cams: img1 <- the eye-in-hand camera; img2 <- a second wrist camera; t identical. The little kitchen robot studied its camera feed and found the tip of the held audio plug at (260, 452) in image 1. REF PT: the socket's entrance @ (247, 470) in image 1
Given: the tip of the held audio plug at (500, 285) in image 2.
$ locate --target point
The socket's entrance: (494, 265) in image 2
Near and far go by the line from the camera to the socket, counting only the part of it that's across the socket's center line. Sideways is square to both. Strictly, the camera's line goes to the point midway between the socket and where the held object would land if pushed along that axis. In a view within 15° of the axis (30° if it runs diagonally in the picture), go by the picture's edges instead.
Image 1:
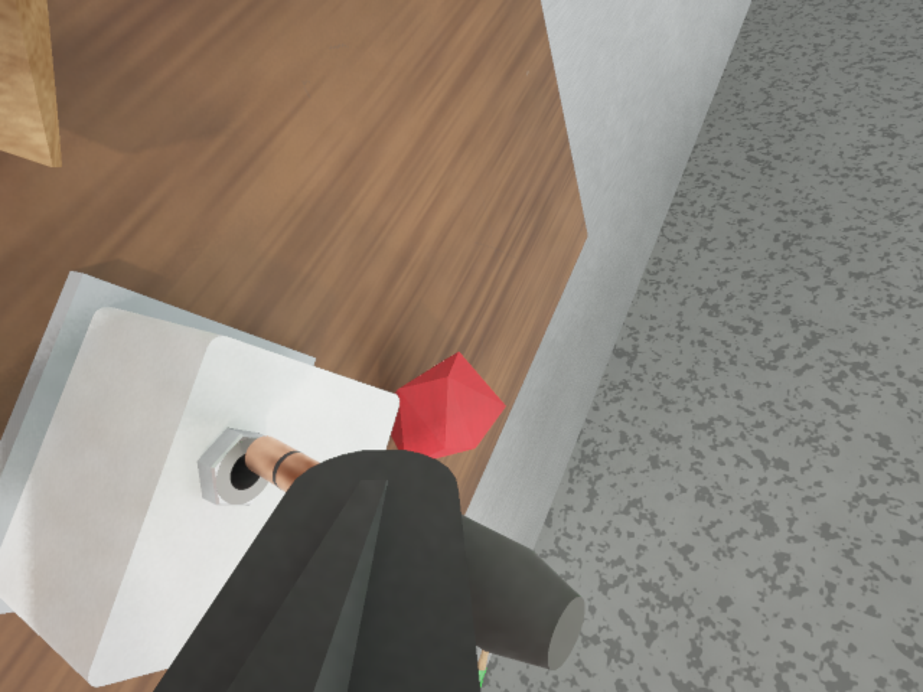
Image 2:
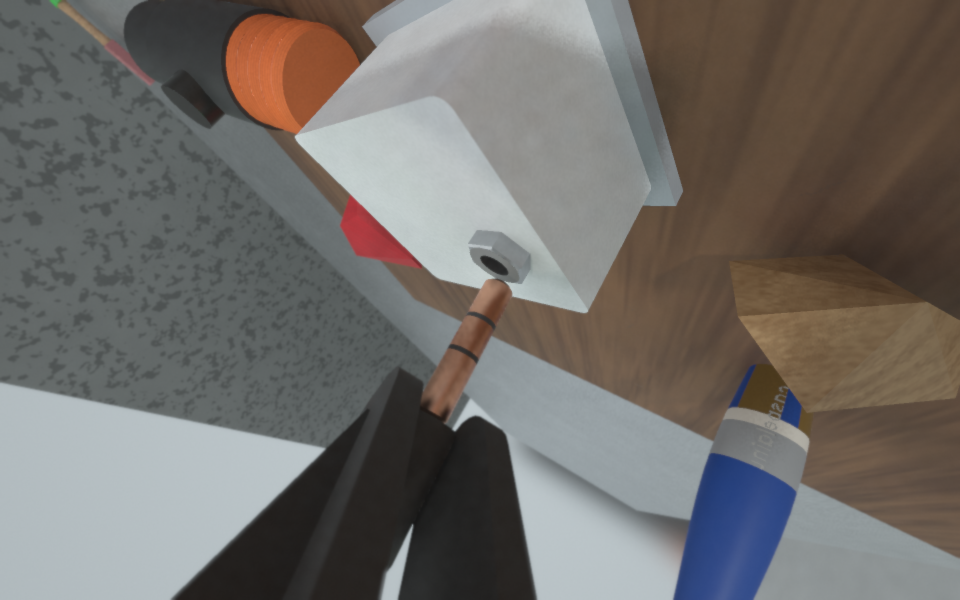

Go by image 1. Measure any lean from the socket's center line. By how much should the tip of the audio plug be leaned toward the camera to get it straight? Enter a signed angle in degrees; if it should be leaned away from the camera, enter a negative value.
6.7°
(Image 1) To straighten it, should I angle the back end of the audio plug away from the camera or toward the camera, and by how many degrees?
Away from the camera, 6.7 degrees
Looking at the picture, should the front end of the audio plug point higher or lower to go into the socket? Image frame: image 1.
lower
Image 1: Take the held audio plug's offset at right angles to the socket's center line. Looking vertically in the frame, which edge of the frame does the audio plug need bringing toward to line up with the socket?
The bottom edge
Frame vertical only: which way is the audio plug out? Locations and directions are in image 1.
Toward the top
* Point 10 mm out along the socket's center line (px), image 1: (287, 488)
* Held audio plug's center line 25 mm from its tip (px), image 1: (355, 508)
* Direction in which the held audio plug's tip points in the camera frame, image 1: [-0.76, -0.20, 0.62]
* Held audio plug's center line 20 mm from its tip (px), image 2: (455, 369)
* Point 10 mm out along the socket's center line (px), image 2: (469, 306)
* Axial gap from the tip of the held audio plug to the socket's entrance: 2.1 mm
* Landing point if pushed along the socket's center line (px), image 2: (505, 276)
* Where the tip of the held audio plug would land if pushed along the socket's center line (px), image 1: (251, 448)
